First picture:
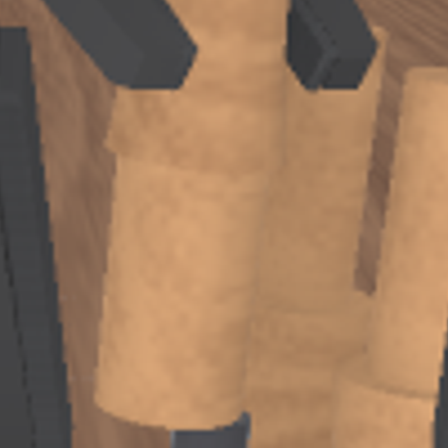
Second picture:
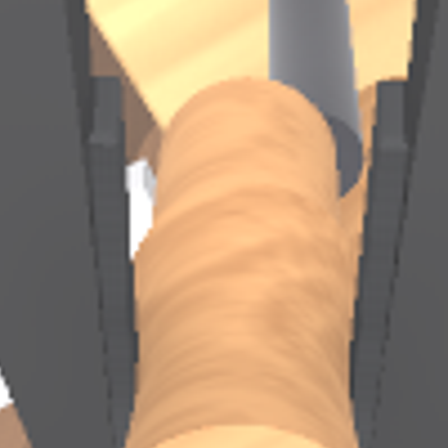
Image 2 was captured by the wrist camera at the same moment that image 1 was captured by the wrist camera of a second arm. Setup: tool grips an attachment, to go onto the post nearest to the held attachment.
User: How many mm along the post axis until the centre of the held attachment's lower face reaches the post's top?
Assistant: 0.9 mm
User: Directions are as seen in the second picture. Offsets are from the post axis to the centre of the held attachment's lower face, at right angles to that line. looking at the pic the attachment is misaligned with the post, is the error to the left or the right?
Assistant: to the left
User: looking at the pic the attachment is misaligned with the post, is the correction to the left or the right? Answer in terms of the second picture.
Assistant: to the right
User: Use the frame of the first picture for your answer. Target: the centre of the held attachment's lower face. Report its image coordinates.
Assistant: (167, 408)
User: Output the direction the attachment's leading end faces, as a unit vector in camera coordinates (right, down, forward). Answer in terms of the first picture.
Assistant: [-0.11, 0.91, 0.41]
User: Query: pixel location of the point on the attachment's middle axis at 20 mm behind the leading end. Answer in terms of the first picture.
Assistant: (190, 195)
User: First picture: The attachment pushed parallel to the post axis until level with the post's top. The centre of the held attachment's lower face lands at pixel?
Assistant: (166, 418)
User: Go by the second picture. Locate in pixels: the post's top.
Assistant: (316, 160)
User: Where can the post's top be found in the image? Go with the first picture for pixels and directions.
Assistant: (213, 413)
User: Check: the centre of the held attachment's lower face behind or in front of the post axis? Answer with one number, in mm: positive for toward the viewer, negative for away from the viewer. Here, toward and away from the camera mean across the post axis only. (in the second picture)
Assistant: +0.3
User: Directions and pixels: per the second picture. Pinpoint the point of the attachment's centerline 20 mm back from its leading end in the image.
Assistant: (245, 271)
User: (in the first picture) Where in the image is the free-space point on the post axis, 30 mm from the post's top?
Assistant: (250, 93)
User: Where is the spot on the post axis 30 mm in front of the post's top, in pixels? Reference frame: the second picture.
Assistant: (325, 331)
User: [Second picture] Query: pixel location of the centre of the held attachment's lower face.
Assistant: (247, 163)
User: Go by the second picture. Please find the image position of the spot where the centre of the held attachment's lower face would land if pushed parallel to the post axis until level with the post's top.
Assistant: (247, 158)
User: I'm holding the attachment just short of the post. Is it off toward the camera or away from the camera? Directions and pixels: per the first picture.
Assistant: It's off toward the camera.
